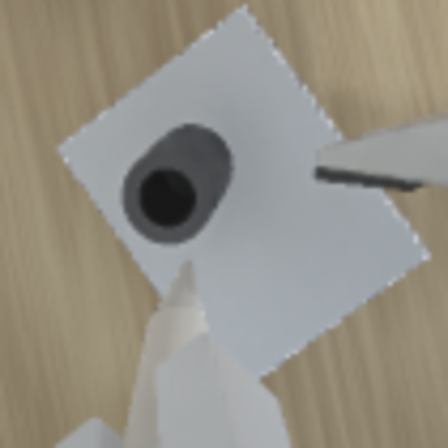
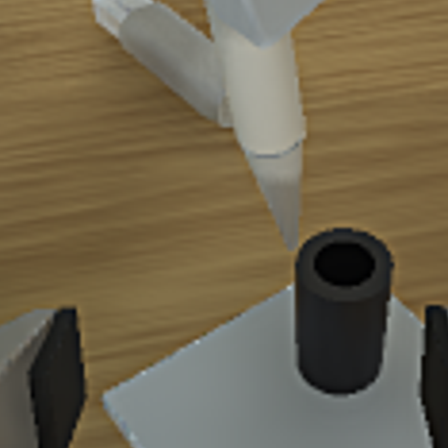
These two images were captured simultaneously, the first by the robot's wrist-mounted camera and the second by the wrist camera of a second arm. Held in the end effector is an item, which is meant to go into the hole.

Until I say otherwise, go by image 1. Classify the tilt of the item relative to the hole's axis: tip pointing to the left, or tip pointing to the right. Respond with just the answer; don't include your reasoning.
left

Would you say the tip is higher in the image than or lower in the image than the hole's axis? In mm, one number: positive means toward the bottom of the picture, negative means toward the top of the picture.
8.2

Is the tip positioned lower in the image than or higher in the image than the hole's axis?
lower

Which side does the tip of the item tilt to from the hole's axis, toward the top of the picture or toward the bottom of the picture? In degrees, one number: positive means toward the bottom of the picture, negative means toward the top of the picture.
-6.3
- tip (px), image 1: (188, 265)
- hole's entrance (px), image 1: (167, 197)
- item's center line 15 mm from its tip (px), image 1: (181, 306)
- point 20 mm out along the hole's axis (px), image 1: (142, 228)
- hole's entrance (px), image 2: (344, 263)
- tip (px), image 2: (292, 246)
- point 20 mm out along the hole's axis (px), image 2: (350, 167)
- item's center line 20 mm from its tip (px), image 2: (274, 152)
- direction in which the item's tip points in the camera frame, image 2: [0.11, 0.56, 0.82]
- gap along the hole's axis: 9.3 mm
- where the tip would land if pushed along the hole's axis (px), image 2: (292, 288)
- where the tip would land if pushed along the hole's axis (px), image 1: (197, 249)

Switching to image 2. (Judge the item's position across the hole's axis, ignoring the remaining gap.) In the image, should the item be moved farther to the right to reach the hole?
Yes
